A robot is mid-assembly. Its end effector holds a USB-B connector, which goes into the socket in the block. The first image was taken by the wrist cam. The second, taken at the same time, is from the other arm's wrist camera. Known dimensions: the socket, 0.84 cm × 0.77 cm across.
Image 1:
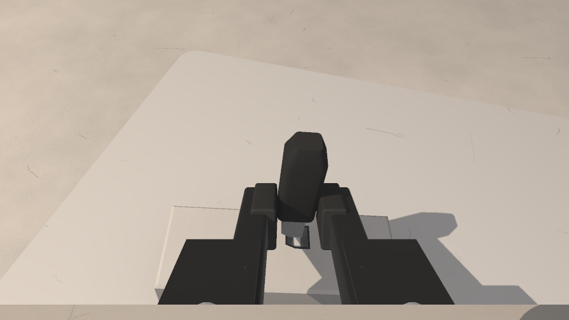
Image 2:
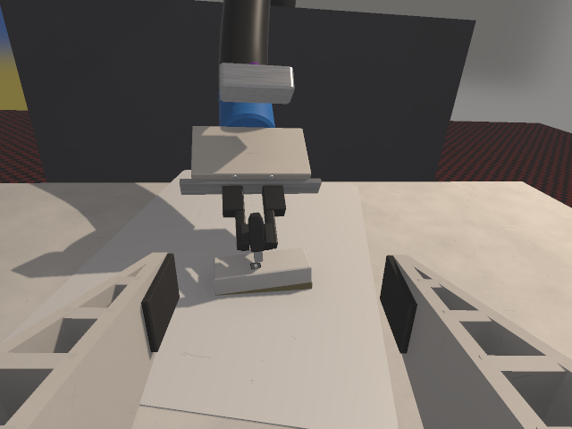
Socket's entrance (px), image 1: (297, 236)
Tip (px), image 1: (291, 227)
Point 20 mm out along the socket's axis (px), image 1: (304, 206)
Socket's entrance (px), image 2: (255, 265)
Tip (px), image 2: (258, 260)
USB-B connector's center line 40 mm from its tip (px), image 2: (255, 220)
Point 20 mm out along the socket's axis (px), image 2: (254, 246)
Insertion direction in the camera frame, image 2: [0.03, 0.88, 0.47]
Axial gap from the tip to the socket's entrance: 5.9 mm
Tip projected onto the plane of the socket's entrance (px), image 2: (258, 265)
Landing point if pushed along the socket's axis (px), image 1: (289, 236)
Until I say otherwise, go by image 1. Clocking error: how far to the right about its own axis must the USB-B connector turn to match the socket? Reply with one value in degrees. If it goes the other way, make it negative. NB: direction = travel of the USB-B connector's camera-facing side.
0
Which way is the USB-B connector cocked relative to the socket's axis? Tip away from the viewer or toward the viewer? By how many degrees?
0°
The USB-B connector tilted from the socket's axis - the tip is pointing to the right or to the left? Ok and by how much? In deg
0°
